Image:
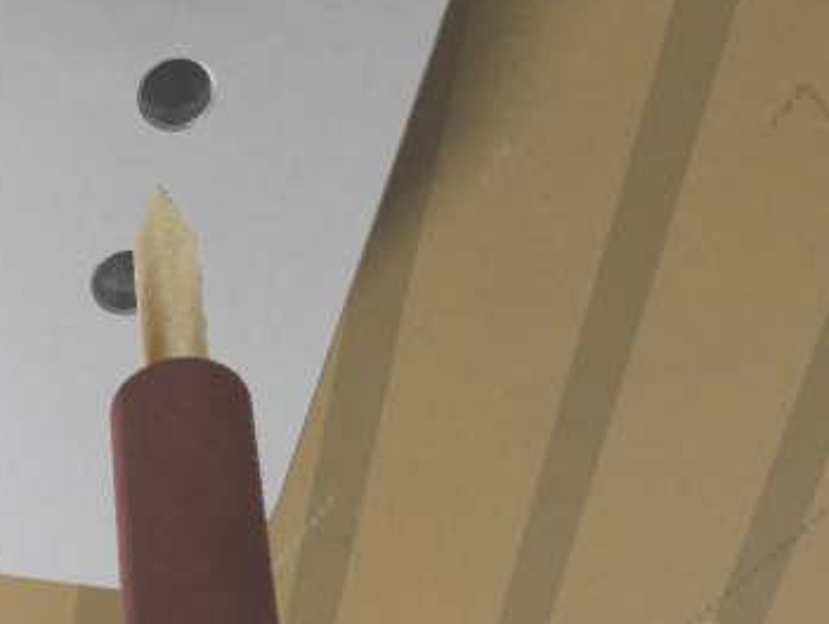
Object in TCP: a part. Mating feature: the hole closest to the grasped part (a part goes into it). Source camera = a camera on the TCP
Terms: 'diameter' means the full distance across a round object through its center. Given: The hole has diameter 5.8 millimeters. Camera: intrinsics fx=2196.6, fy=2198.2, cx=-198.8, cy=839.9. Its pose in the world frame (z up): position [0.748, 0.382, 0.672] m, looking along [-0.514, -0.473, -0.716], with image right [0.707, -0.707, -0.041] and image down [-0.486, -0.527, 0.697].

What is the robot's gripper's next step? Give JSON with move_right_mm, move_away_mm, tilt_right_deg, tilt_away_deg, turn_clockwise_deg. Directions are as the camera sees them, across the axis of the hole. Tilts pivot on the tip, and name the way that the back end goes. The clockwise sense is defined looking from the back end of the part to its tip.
{"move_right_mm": 2.6, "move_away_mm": -0.6, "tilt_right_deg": 2, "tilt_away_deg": -7, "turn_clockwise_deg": 0}
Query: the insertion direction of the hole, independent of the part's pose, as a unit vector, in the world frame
[0.00, 0.00, -1.00]
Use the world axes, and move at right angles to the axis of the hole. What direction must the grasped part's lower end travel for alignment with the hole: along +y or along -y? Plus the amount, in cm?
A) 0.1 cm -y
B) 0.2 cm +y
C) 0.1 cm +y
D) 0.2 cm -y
A
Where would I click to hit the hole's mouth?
[176, 94]
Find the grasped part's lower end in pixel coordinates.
[159, 189]
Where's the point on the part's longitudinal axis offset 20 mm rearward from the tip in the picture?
[175, 353]
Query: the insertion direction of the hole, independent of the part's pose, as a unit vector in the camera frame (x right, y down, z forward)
[0.04, -0.70, 0.72]
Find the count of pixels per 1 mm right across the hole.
12.3
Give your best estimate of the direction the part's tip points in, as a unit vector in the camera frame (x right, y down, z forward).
[0.05, -0.78, 0.62]
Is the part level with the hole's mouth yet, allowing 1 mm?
no
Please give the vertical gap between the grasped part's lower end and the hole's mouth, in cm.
1.4
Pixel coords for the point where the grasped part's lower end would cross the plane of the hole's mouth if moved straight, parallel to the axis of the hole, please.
[147, 108]
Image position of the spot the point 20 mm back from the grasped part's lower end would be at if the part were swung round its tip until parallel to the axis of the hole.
[180, 323]
